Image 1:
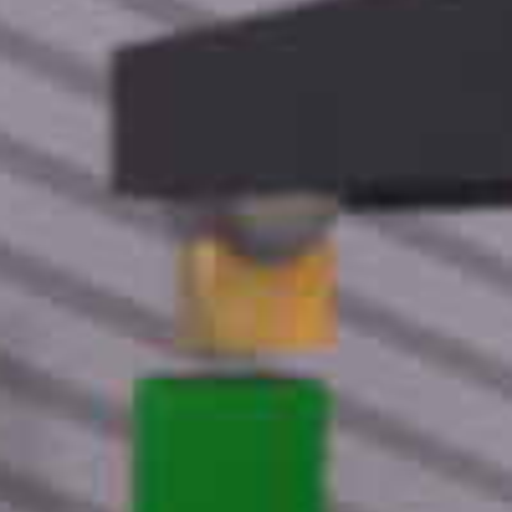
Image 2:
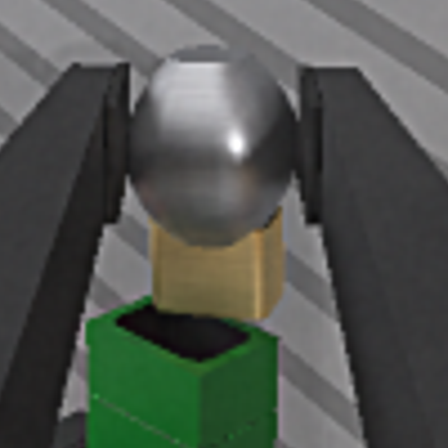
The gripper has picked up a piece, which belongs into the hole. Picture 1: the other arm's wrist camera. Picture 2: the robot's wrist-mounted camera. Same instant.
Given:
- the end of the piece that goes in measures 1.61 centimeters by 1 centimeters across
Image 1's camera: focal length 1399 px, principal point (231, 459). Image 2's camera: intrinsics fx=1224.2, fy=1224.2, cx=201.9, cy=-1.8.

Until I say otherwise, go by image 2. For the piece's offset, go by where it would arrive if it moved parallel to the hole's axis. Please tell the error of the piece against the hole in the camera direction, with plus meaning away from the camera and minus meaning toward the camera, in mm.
+1.7 mm
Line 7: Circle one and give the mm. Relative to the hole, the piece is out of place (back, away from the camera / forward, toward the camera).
Back, away from the camera, 1.7 mm
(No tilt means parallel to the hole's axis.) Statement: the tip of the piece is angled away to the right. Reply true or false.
true
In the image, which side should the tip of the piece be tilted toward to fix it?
Left
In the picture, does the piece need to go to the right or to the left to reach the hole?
It needs to go to the left.
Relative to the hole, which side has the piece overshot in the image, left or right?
Right
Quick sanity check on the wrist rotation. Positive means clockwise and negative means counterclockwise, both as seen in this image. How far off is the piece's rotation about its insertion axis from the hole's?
-25.6°
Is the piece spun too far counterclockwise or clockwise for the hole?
Counterclockwise
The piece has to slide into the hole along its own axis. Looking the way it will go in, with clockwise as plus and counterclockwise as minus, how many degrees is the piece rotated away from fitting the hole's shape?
-25.6°
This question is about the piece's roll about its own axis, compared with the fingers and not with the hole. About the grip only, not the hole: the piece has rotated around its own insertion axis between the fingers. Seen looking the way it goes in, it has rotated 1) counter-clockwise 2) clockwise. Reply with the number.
2
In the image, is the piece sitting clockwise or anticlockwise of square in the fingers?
clockwise
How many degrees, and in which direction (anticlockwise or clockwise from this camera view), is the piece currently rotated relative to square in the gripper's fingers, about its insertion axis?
18.0°, clockwise
